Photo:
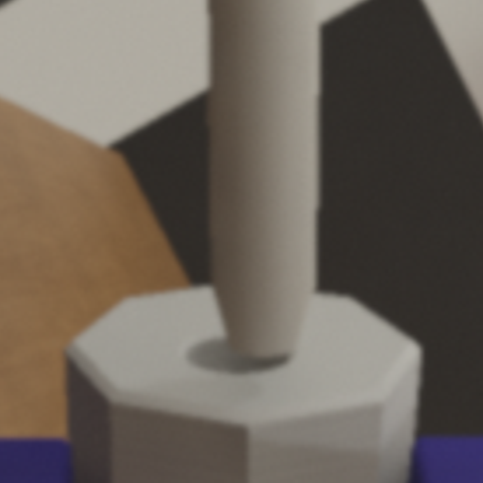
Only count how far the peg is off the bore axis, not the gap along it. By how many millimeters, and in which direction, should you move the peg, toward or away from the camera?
7.4 mm away from the camera

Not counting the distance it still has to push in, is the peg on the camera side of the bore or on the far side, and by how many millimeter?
On the camera side, 7.4 mm.

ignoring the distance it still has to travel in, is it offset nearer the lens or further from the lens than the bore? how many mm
nearer the lens, 7.4 mm

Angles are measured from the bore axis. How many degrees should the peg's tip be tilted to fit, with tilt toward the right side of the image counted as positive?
-2°

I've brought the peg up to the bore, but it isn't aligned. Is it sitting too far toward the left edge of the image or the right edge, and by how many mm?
The right edge, 2.6 mm

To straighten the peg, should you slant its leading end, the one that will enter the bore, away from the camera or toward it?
away

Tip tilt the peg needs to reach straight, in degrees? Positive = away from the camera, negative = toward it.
+3°
